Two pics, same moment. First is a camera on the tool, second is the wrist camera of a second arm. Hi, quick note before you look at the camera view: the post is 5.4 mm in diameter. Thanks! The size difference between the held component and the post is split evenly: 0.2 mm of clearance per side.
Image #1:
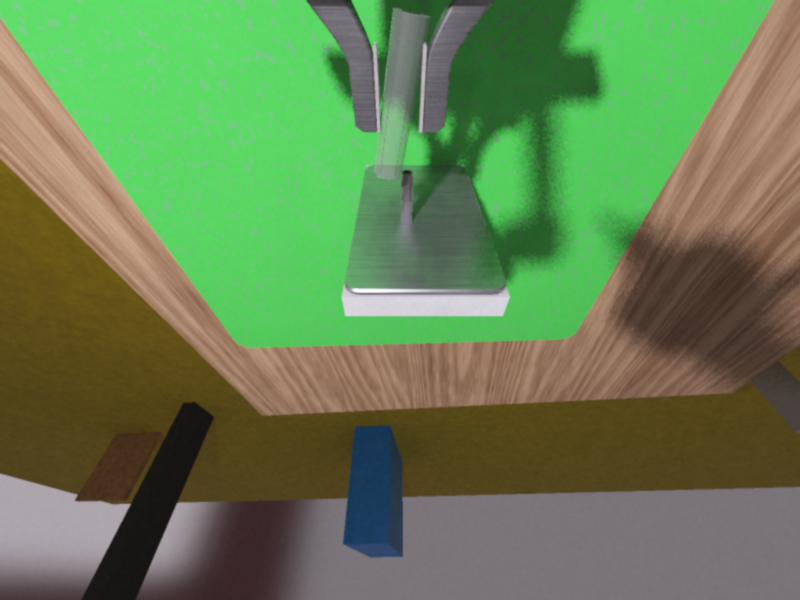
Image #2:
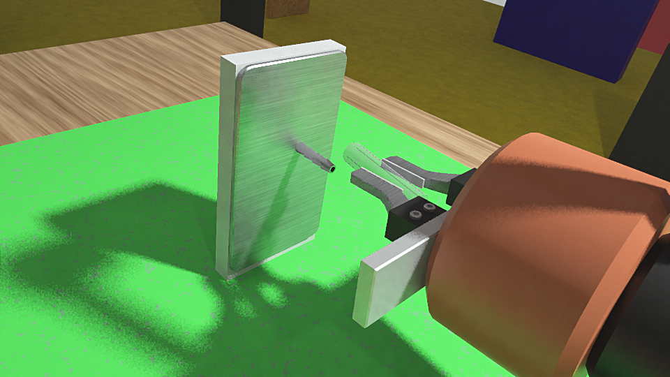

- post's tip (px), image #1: [407, 172]
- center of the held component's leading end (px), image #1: [387, 174]
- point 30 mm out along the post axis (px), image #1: [408, 82]
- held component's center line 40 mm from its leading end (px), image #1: [408, 37]
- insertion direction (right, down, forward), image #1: [0.00, 0.70, 0.72]
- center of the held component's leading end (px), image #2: [351, 152]
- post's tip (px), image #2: [332, 169]
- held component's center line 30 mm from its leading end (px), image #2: [393, 185]
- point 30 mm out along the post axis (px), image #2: [381, 202]
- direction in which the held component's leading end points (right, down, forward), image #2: [-0.55, -0.51, 0.66]
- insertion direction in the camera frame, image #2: [-0.69, -0.49, 0.54]
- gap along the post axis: 2.9 mm
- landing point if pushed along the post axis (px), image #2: [347, 149]
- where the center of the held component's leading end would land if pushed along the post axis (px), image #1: [387, 181]
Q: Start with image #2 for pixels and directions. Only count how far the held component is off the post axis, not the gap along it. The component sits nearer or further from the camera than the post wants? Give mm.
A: Further, 1.0 mm.
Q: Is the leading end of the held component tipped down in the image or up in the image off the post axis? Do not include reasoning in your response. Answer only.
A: up
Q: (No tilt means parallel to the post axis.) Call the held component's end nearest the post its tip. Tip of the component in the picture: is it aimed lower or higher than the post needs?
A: higher
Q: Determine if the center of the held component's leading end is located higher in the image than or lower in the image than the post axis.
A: higher
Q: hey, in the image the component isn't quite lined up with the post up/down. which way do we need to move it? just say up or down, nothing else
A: down
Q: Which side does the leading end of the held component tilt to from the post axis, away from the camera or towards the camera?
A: away
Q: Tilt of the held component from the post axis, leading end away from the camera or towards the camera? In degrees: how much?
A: away, 9 deg
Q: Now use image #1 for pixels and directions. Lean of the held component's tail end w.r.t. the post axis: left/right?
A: right
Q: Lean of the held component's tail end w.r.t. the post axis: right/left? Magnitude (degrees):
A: right, 10 deg
